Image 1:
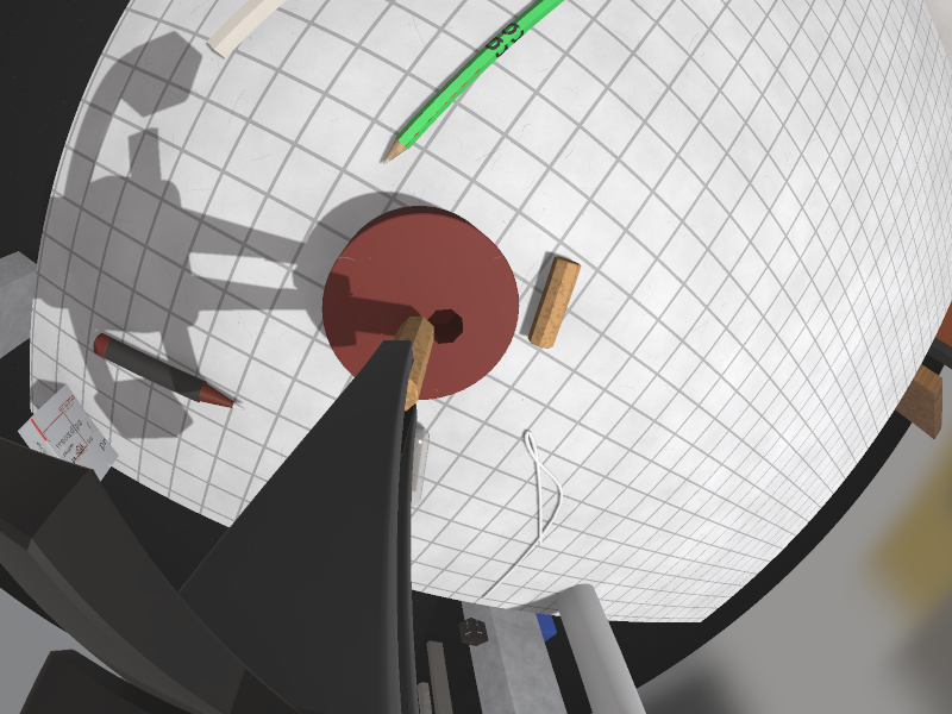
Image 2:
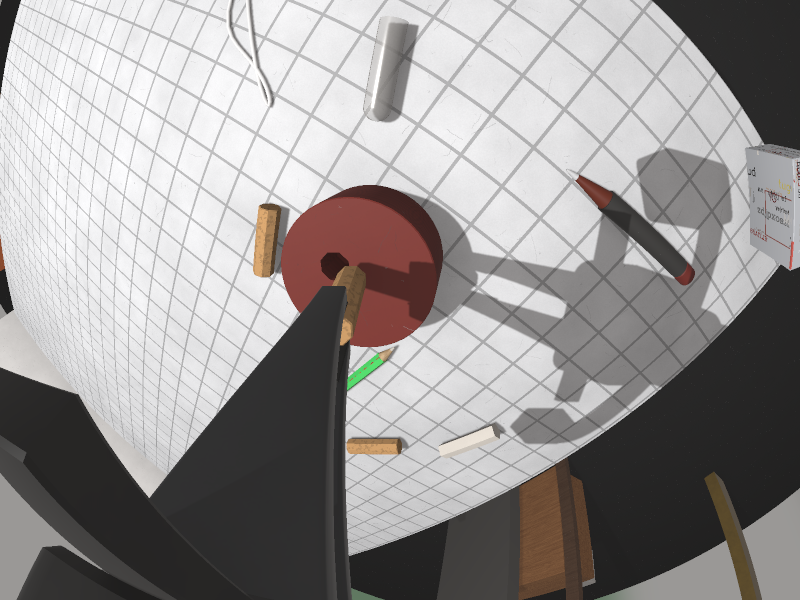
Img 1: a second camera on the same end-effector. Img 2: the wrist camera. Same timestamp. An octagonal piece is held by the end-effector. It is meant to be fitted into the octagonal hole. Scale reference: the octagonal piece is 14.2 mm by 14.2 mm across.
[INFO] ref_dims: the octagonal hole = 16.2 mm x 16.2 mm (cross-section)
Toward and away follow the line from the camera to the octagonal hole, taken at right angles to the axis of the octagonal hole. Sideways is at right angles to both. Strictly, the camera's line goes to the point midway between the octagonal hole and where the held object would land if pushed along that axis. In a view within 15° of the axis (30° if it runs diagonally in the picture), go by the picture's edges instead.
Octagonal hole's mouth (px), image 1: (444, 326)
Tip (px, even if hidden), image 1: (417, 331)
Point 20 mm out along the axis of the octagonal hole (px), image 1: (449, 344)
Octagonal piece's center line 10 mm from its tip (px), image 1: (413, 341)
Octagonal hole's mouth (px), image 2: (334, 266)
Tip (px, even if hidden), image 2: (352, 278)
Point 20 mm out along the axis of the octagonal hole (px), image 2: (320, 282)
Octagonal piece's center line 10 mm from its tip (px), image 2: (349, 287)
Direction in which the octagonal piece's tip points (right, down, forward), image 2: [0.02, -0.45, 0.89]
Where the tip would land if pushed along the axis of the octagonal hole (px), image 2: (357, 271)
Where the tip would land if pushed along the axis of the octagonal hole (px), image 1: (416, 324)

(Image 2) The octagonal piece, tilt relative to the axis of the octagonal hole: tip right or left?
Left

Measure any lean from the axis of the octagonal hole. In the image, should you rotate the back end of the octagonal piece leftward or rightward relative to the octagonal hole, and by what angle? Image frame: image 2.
Leftward, 7°

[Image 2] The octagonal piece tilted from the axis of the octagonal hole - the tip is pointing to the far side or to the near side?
Far side

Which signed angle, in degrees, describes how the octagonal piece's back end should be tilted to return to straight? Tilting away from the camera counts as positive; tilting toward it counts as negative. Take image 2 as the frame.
+8°

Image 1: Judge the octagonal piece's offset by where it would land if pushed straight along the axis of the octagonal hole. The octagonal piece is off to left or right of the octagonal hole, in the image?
Left

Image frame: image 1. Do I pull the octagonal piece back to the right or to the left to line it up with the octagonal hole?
right
